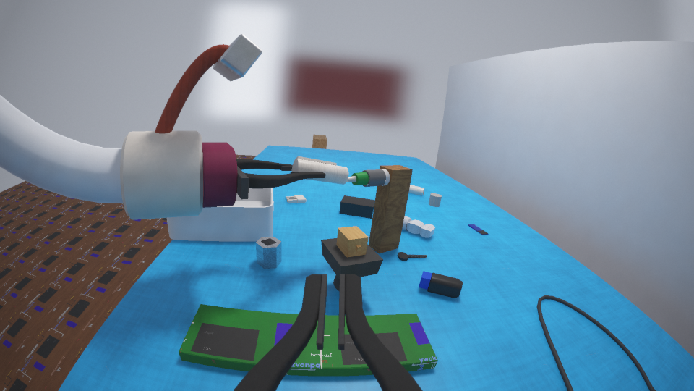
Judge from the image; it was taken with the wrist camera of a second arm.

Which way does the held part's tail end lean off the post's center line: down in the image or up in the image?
Up

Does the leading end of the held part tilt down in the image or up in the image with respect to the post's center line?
Down

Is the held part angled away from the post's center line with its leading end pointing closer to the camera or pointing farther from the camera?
Closer
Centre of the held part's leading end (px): (344, 175)
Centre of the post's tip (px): (347, 179)
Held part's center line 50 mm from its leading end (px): (300, 168)
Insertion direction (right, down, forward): [0.83, -0.09, 0.55]
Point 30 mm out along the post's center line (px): (322, 181)
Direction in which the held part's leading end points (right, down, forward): [0.86, 0.11, 0.50]
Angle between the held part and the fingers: 10°
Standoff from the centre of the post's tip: 4.5 mm
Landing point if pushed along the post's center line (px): (347, 175)
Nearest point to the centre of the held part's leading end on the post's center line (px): (343, 179)
